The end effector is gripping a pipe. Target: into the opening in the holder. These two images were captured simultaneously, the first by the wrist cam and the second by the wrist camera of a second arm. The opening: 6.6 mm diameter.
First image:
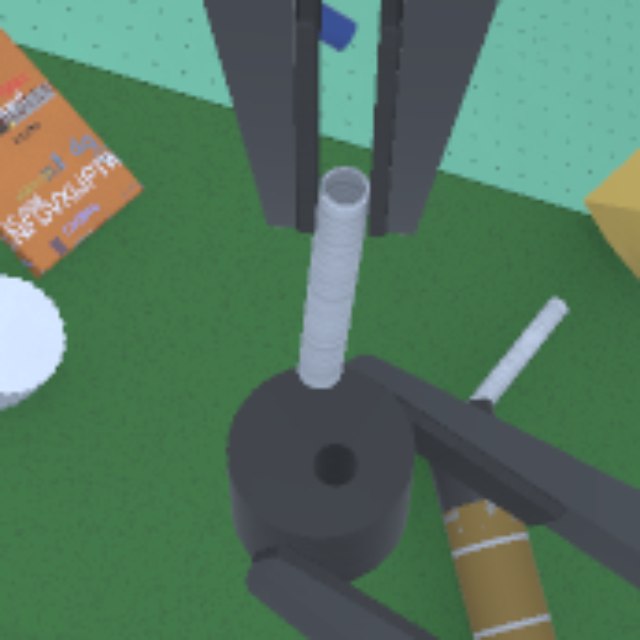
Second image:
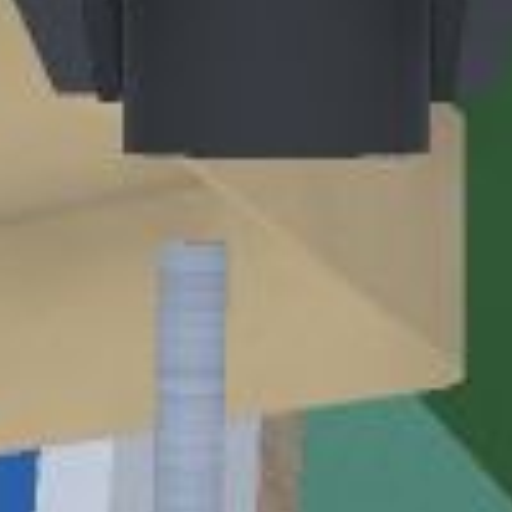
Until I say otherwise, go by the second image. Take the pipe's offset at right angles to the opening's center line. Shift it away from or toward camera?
Toward

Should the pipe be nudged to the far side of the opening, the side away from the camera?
No

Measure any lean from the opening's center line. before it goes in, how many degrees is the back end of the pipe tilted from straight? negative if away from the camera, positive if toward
+3.1°
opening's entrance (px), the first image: (335, 464)
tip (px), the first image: (319, 369)
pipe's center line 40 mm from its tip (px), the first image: (341, 218)
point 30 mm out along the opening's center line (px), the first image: (339, 366)
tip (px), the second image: (193, 243)
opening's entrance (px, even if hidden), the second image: (295, 152)
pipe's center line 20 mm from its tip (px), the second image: (188, 466)
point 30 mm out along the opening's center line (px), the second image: (295, 494)
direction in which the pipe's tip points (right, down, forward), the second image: [0.02, -1.00, 0.06]
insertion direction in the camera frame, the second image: [0.00, -1.00, 0.01]
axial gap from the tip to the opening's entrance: 9 mm
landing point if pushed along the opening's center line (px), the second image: (193, 149)
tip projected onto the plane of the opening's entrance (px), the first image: (319, 396)

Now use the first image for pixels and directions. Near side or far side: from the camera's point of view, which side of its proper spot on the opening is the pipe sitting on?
Far side

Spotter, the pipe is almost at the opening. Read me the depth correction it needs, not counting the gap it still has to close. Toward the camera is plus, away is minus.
+11 mm
